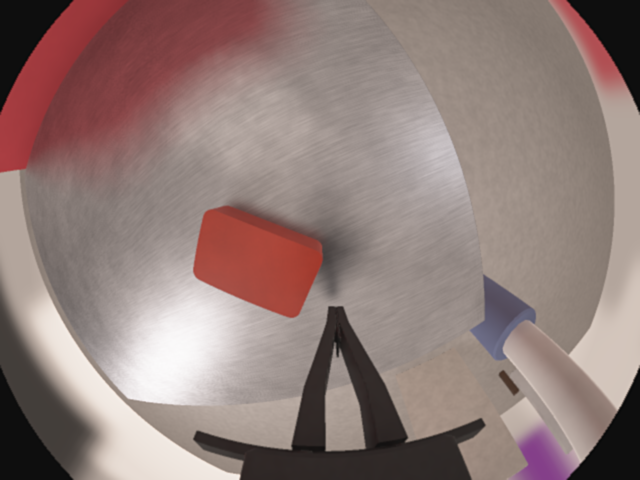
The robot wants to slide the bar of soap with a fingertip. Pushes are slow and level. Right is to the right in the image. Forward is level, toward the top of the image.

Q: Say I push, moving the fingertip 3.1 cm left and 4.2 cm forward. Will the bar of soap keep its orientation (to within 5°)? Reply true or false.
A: false

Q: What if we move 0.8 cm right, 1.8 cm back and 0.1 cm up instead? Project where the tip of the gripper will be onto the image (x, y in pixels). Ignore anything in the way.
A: (344, 332)

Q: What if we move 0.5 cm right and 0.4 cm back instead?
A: (341, 320)
